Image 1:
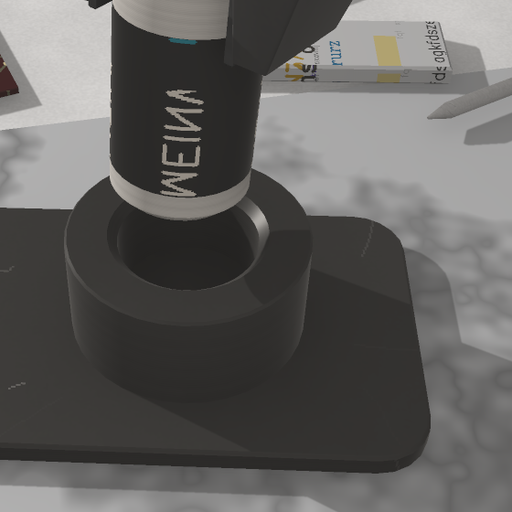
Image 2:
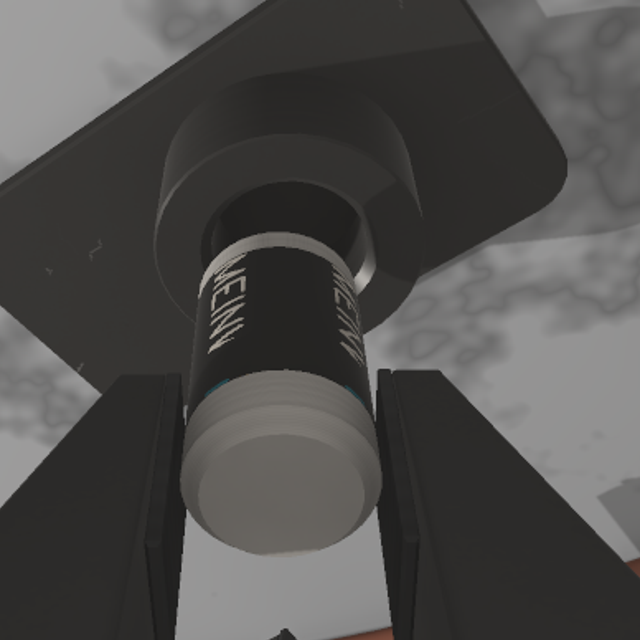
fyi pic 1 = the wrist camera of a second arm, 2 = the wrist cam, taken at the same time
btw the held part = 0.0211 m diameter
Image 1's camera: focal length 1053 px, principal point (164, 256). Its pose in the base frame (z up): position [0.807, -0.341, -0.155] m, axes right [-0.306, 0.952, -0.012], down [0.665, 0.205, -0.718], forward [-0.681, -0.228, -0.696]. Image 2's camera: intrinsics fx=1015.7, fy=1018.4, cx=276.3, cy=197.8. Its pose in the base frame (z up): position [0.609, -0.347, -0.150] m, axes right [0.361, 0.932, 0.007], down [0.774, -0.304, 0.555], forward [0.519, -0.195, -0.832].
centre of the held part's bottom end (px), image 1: (178, 185)
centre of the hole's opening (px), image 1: (188, 232)
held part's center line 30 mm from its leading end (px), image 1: (191, 3)
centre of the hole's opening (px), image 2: (289, 253)
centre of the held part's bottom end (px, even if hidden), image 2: (277, 291)
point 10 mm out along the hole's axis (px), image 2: (290, 297)
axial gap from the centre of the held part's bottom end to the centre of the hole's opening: 9 mm
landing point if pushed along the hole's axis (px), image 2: (277, 253)
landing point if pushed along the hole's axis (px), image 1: (179, 227)

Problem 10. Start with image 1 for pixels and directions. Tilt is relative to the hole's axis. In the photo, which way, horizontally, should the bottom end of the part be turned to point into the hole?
Right

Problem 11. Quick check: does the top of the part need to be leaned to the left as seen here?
Yes.

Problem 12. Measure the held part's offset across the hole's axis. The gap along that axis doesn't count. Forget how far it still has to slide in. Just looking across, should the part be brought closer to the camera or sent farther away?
closer

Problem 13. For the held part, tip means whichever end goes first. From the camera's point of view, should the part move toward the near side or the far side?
Toward the near side.

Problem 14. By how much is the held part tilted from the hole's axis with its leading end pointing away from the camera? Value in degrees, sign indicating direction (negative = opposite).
-4

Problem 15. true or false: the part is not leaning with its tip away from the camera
true
